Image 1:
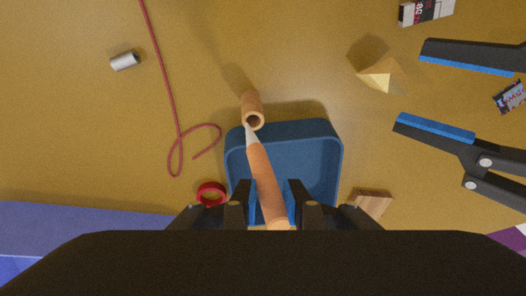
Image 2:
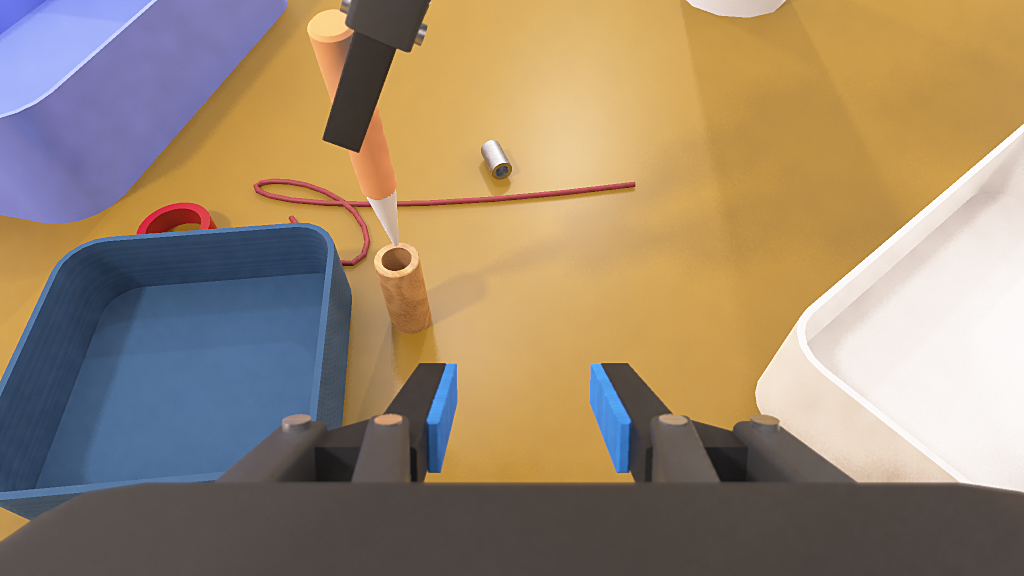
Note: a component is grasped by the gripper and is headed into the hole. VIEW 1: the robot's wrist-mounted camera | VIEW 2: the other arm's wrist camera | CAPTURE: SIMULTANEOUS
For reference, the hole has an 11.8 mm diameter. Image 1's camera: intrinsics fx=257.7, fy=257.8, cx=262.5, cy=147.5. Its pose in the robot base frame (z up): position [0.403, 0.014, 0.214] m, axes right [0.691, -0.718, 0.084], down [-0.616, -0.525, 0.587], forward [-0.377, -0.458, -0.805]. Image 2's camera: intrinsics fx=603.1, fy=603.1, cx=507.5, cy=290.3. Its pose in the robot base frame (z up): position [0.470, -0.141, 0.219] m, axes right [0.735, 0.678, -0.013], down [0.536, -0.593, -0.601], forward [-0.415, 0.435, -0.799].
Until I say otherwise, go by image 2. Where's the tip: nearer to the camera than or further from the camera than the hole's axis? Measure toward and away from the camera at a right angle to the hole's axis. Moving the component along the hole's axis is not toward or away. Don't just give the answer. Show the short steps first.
Image 2: tip at (396, 244), hole at (396, 259)
Image 1: tip at (246, 123), hole at (253, 121)
Let g be the gap along the axis, d the offset away from image 2's camera, and s the offset to the right in image 2
s ≈ 1.3 mm
In image 2 it looks 5.7 mm out along the axis: 0.66 g + 0.75 d = 5.7
In image 1 it looks -5.2 mm across the axis (right is positive): -0.98 d - 0.2 s = -5.2
Solving: g = 2.9 mm, d = 5.0 mm
Final answer: further
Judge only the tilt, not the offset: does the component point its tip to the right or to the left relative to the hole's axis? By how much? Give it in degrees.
right, 2 degrees
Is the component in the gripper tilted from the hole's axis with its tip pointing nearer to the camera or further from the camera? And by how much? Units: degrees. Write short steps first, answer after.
If it were straight, the component would be seen about 43° from end-on
It's seen about 35° from end-on
Its tail end leans 43 - 35 = 8° nearer to the camera, so its tip points further from the camera
Final answer: further, 8 degrees
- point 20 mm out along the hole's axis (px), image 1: (254, 135)
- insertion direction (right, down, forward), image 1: [-0.08, -0.59, 0.81]
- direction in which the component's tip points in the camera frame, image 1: [-0.21, -0.57, 0.79]
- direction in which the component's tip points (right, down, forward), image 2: [0.00, 0.49, 0.87]
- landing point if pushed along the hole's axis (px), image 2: (397, 248)
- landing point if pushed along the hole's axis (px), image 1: (246, 121)
